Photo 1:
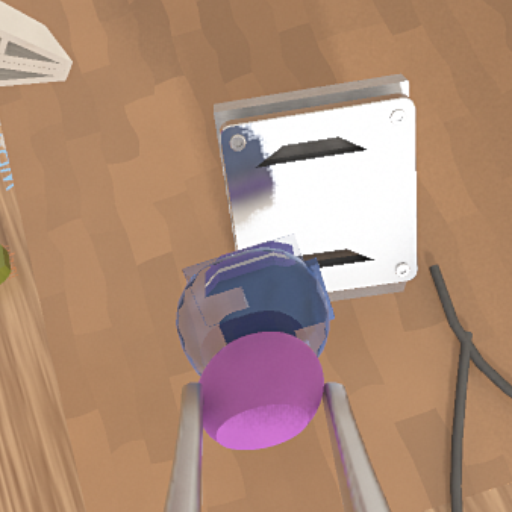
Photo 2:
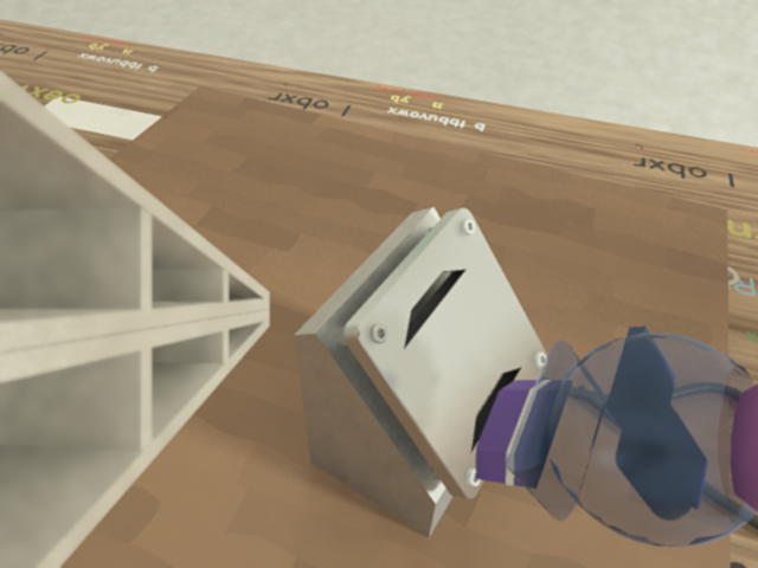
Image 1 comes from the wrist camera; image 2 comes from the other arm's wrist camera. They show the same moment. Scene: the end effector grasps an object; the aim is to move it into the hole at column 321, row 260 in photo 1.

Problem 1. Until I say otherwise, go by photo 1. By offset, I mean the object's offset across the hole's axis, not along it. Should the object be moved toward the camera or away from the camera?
away from the camera

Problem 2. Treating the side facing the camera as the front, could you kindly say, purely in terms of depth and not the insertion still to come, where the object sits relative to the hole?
In front of it

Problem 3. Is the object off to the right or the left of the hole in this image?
The left

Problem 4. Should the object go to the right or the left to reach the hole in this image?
The right

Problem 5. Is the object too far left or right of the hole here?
left

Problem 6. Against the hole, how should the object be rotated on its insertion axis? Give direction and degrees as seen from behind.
Clockwise 10.4°

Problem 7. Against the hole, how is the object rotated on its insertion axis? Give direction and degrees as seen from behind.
Anticlockwise 10.4°
